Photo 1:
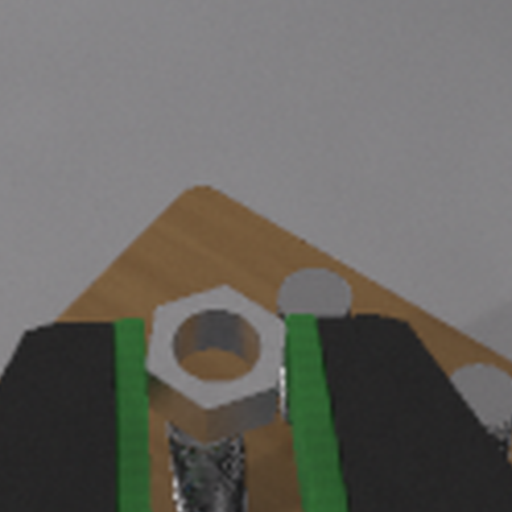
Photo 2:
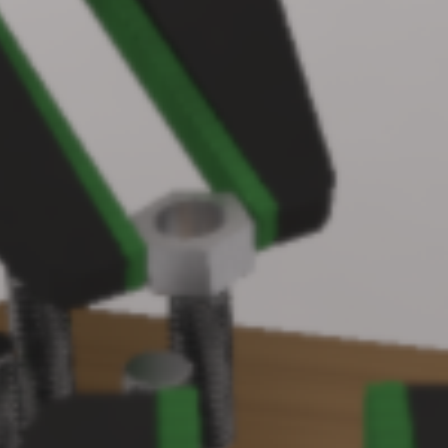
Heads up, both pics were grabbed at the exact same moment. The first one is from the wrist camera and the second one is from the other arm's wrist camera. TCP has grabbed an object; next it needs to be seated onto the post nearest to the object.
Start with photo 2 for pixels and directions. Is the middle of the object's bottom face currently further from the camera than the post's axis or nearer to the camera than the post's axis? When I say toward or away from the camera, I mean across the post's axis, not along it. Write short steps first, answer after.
Photo 2: lower end at [195, 268], post at [199, 287]
Photo 1: lower end at [214, 384], post at [204, 416]
Let g be the gap along the axis, d the offset away from photo 2's camera, and s the offset to the right in photo 2
s ≈ -0.3 mm
In photo 2 it looks 1.6 mm out along the axis: 0.87 g + 0.5 d = 1.6
In photo 1 it looks 2.3 mm out along the axis: 0.53 g - 0.76 d + 0.38 s = 2.3
Solving: g = 2.6 mm, d = -1.4 mm
So: Nearer
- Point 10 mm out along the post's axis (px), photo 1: [198, 342]
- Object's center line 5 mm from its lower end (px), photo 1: [216, 346]
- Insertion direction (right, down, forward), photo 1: [0.07, 0.54, 0.84]
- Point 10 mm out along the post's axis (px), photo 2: [196, 187]
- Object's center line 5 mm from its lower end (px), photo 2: [190, 220]
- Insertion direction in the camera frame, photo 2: [0.02, 0.82, 0.57]
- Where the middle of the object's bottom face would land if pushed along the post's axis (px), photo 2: [196, 294]
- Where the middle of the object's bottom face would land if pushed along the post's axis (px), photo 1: [215, 403]
